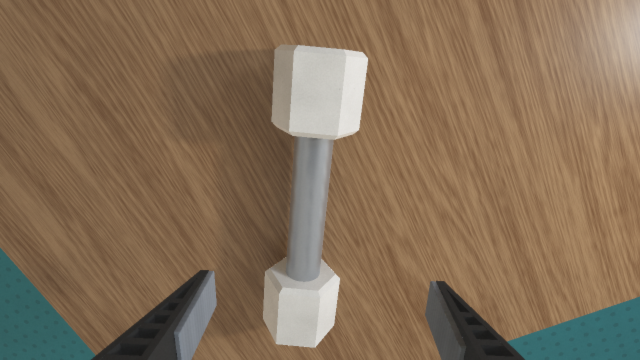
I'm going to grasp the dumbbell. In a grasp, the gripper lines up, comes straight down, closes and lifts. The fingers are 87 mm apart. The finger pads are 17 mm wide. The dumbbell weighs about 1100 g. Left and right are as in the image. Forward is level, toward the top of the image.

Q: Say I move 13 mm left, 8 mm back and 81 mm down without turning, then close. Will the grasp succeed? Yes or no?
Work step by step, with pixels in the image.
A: Open fingertips: [236, 219] and [371, 224]
Their height above the table: 31 mm
Way in: clear.
The fingers overlap it by 4 mm from their tips.
They meet a corner or a slope.
That's too steep for friction to hold.
Answer: No

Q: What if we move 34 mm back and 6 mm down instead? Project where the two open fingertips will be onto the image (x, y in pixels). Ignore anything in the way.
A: [227, 341] and [416, 350]

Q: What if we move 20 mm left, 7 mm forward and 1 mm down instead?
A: [167, 271] and [379, 281]

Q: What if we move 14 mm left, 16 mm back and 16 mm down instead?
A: [200, 295] and [385, 304]

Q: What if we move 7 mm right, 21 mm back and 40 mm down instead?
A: [255, 274] and [417, 282]

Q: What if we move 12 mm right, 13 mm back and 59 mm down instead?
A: [269, 244] and [418, 251]

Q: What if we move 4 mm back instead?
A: [216, 295] and [426, 305]

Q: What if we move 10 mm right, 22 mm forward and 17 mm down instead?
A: [244, 221] and [444, 230]

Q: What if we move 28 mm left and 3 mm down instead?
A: [152, 283] and [358, 292]
